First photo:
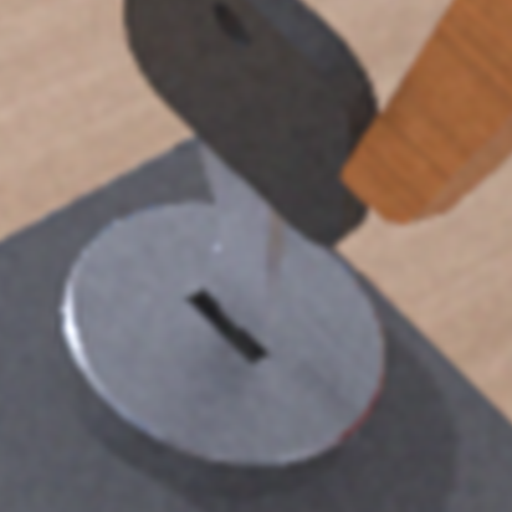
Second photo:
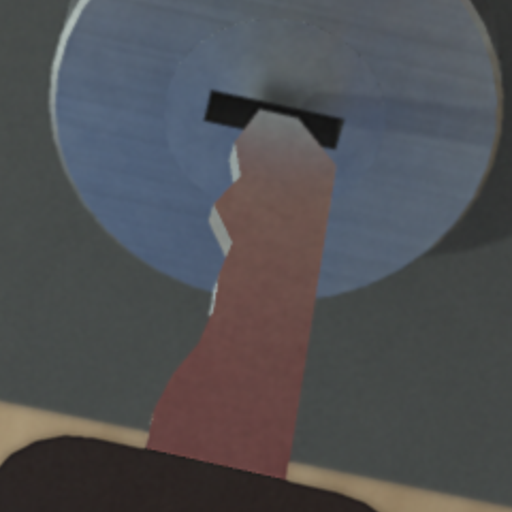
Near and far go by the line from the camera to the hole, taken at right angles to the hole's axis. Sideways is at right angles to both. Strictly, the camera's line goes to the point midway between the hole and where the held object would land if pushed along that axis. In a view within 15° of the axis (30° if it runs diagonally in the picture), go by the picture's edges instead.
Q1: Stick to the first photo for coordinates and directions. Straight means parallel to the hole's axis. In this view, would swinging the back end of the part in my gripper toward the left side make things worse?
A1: Yes

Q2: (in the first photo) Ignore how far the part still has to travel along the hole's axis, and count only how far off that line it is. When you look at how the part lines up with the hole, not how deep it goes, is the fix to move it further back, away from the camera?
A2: No

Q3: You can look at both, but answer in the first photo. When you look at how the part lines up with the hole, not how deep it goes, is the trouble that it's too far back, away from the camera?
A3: Yes

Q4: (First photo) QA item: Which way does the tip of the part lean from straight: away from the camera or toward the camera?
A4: The tip leans 17.2° away from the camera.

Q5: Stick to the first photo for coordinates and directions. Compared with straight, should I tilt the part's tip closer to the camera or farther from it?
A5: Closer to the camera.

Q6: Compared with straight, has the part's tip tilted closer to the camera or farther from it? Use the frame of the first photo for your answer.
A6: Farther from the camera.
